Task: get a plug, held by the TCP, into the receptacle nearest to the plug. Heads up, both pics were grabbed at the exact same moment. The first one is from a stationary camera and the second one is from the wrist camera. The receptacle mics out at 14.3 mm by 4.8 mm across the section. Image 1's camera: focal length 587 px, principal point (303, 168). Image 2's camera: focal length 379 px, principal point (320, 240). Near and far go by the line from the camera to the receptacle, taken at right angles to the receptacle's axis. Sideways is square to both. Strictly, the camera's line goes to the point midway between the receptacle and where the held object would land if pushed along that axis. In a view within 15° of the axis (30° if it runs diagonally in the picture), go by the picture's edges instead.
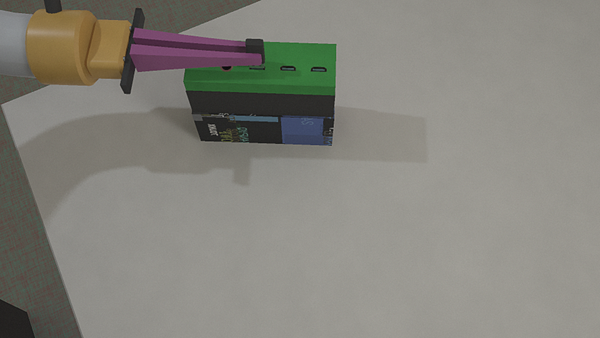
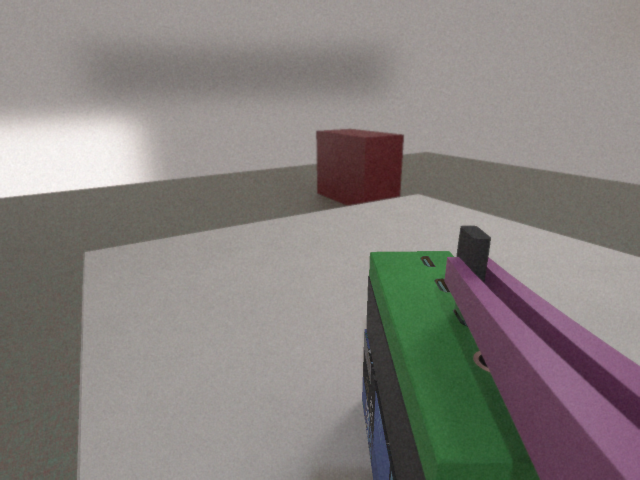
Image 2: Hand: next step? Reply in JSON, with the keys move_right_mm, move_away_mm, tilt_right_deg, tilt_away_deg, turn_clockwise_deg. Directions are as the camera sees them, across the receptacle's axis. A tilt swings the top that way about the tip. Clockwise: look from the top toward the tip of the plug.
{"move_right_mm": 0.1, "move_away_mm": 0.1, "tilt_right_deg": 0, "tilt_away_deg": 0, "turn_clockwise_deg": 0}
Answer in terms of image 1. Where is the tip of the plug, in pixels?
(257, 66)
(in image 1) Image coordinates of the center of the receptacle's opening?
(257, 67)
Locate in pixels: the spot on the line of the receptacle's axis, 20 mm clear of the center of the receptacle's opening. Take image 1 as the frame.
(255, 54)
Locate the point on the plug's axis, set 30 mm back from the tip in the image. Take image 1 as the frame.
(254, 47)
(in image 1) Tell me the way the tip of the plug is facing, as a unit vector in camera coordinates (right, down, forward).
[0.00, 0.42, 0.91]
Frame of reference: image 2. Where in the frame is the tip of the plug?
(463, 314)
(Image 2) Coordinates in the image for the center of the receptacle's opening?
(463, 316)
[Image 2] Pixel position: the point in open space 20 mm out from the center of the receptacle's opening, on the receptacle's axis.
(469, 275)
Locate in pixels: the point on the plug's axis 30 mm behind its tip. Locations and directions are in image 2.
(472, 249)
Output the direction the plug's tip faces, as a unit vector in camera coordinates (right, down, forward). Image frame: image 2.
[0.01, 0.94, 0.35]
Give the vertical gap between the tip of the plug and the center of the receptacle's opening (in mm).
1.4 mm
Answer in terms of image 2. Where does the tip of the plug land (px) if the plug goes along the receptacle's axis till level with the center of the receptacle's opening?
(463, 316)
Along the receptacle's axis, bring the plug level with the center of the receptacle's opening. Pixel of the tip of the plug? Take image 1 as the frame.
(257, 67)
